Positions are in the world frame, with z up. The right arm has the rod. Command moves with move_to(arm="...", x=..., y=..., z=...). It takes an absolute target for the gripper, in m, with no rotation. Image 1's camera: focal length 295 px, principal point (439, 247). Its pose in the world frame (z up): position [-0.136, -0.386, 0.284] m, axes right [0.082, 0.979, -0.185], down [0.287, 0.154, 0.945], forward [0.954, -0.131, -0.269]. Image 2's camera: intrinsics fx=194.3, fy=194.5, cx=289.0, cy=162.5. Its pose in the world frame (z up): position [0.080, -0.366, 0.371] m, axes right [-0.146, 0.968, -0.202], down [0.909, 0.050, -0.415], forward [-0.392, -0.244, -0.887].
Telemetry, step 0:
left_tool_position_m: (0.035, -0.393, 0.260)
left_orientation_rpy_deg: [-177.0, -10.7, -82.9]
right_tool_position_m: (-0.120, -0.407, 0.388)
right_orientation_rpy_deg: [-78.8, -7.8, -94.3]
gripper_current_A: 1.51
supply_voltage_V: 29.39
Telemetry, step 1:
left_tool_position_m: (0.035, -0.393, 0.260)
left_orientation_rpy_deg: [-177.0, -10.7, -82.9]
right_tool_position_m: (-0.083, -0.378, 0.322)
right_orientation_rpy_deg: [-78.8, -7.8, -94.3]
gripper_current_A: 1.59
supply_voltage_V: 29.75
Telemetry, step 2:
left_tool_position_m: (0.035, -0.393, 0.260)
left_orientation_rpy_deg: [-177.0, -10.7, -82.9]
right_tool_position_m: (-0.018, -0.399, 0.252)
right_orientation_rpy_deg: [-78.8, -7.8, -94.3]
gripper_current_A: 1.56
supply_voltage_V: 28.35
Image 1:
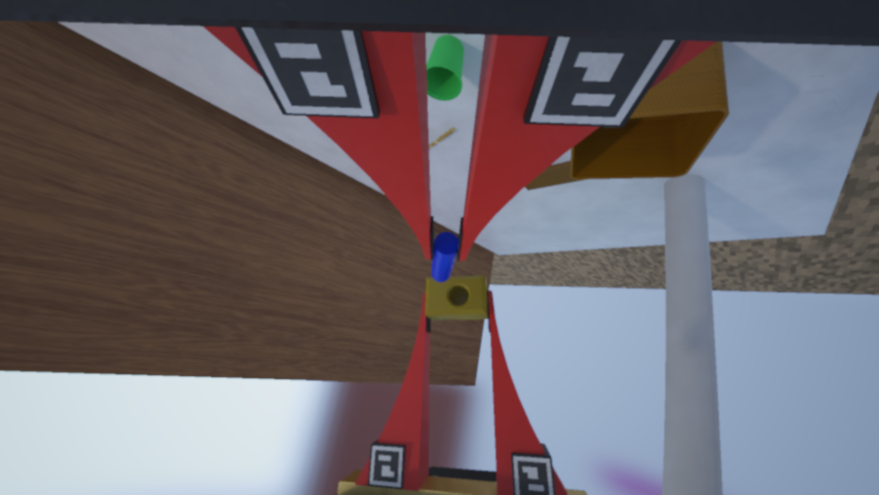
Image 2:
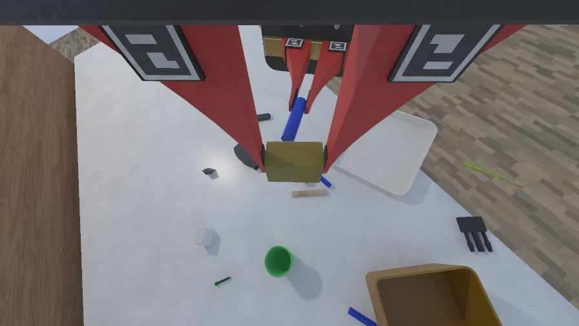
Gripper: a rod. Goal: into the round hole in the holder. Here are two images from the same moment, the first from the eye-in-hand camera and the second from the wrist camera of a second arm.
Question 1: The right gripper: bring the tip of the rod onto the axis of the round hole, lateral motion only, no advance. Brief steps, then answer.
Now at (-0.018, -0.399, 0.252)
Move by (-0.002, 0.008, 0.007)
x: -0.018 - 0.002 = -0.020
y: -0.399 + 0.008 = -0.391
z: 0.252 + 0.007 = 0.259
=> move_to(arm="right", x=-0.020, y=-0.391, z=0.259)
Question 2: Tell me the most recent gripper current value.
1.56 A
